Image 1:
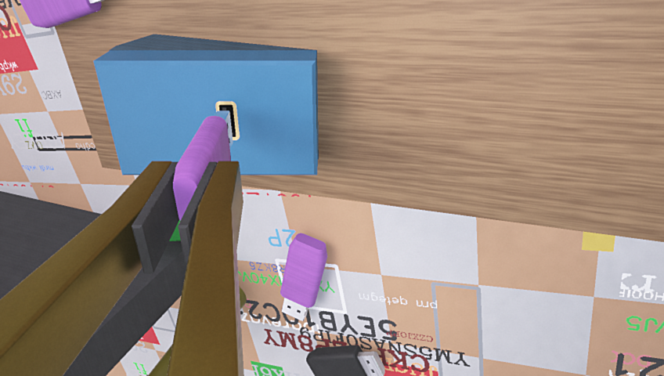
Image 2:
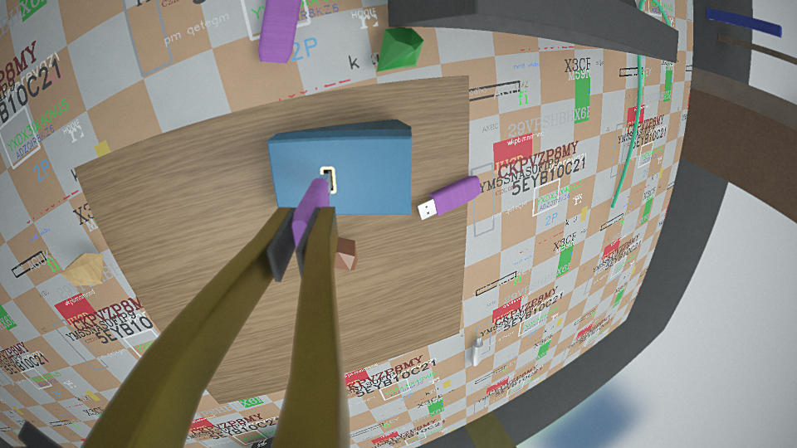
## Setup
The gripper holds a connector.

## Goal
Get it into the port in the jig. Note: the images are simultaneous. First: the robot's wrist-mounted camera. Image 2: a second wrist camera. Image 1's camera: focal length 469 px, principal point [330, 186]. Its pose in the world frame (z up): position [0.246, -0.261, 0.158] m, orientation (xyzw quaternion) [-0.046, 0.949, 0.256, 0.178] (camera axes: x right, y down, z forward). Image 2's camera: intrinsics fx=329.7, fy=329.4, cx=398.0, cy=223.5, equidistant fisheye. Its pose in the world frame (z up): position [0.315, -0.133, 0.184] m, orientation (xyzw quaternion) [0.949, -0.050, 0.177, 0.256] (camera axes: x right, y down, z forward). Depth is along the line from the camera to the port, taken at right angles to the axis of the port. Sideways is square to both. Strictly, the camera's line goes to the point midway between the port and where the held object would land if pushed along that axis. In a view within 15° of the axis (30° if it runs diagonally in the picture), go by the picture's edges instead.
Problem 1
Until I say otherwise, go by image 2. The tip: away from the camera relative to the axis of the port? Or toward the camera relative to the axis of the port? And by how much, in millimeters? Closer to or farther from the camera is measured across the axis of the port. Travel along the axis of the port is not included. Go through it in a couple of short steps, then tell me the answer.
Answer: Image 2: tip at [326, 184], port at [328, 180]
Image 1: tip at [224, 126], port at [227, 121]
Let g be the gap along the axis, d the offset away from image 2's camera, and s the offset to the right in image 2
s ≈ 0.0 mm
In image 2 it looks 2.6 mm out along the axis: 0.43 g + 0.9 d = 2.6
In image 1 it looks 2.2 mm out along the axis: 0.43 g - 0.9 d + 0.01 s = 2.2
Solving: g = 5.6 mm, d = 0.2 mm
So: Away, 0.2 mm
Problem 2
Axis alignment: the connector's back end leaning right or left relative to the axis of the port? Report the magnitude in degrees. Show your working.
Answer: Tip at [326, 184]
20 mm back along its center line: [317, 202]
If it were straight, that would be at [317, 202]
The difference has a component of 0.0 px right
At about 2.19 px/mm, that's 0.0 / 2.19 = 0.0 mm
Its back end leans asin(0.0 / 20) = 0° that way
So: 0°
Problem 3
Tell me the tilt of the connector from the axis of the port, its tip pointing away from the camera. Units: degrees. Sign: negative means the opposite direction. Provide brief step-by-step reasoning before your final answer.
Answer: Tip at [326, 184]
20 mm back along its center line: [317, 202]
If it were straight, that would be at [317, 202]
The difference has a component of 0.0 px toward the camera
At about 1.93 px/mm, that's 0.0 / 1.93 = 0.0 mm
Its back end leans asin(0.0 / 20) = 0° that way
So: 0
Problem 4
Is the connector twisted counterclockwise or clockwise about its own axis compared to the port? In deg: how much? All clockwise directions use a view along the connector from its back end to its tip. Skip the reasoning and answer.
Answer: 0°
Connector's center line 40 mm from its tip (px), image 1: [196, 184]
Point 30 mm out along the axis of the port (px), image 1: [208, 159]
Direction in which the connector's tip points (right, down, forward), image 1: [0.00, -0.50, 0.86]
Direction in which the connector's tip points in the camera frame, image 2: [0.00, -0.50, 0.86]
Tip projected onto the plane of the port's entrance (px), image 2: [328, 180]
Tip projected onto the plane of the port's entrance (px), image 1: [228, 120]
